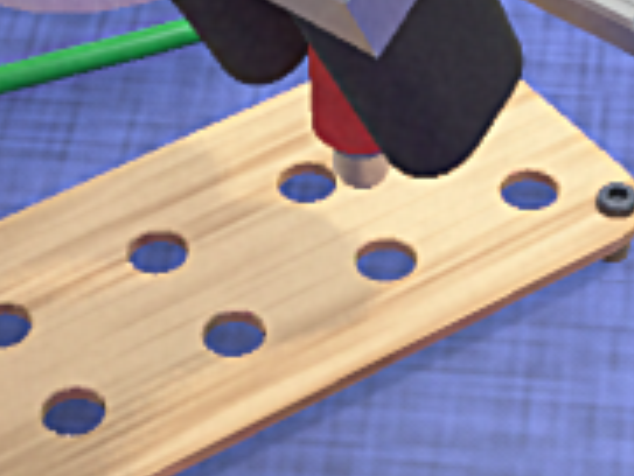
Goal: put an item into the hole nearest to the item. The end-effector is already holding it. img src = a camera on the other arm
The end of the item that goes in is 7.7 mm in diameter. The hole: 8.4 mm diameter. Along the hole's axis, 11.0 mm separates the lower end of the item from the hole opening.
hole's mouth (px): [385, 258]
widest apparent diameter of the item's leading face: 48 px
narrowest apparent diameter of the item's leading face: 32 px

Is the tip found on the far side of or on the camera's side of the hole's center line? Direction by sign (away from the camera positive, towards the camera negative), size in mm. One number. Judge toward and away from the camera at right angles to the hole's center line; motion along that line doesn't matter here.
3.7

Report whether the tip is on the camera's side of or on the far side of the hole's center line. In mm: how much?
3.7 mm to the far side
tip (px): [362, 173]
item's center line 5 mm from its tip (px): [361, 140]
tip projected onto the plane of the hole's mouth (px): [364, 240]
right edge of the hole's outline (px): [416, 258]
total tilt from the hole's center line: 0°
